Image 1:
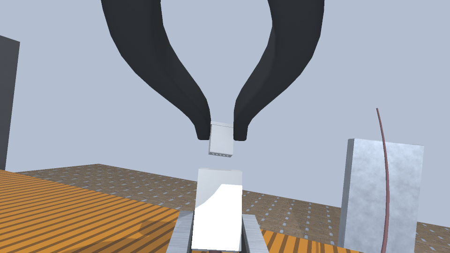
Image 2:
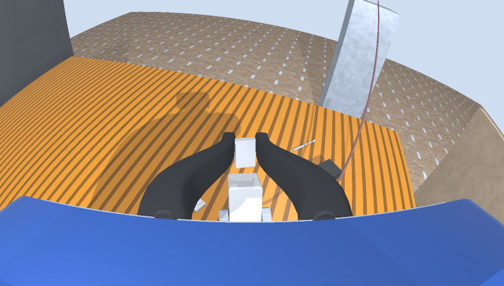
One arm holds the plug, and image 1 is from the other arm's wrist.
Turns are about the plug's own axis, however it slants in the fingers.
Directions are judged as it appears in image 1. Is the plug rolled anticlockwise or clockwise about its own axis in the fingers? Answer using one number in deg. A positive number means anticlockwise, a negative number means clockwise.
-16
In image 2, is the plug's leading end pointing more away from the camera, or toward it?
away
